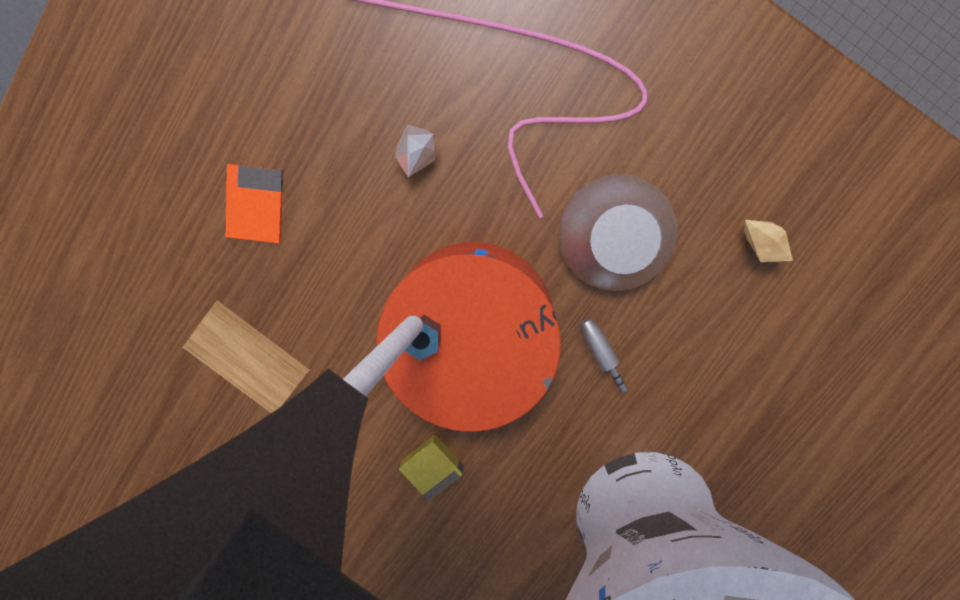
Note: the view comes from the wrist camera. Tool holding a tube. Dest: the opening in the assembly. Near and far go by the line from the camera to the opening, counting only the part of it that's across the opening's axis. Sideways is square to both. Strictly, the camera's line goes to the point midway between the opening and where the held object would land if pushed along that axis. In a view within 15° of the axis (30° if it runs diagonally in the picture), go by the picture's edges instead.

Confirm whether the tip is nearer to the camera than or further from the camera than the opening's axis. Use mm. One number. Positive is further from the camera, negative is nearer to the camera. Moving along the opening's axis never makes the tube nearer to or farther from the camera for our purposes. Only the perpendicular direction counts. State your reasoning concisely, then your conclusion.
Tip at [413, 325], opening at [420, 341]
Gap along the axis ≈ 14.9 mm
Pushed straight in, it lands at [419, 315]
Its miss has a component of 22.3 px nearer to the camera
Scale that way ≈ 2.54 px/mm
Offset = 22.3 / 2.54 = 8.8 mm
Answer: -8.8
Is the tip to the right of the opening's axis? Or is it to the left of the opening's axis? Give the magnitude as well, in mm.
Left, 5.0 mm
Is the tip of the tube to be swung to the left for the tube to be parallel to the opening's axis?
Yes
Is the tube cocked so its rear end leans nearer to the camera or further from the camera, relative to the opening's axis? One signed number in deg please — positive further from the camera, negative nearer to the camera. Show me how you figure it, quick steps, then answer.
If it were straight, the tube would be seen about 17° from end-on
It's seen about 17° from end-on
Its rear end leans 17 - 17 = 0°
Answer: 0
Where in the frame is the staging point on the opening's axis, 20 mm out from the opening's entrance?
[412, 357]
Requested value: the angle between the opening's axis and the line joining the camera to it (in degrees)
18°
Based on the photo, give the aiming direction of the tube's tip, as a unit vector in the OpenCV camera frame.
[0.10, -0.17, 0.98]
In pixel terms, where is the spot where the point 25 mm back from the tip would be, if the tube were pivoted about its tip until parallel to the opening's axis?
[401, 345]
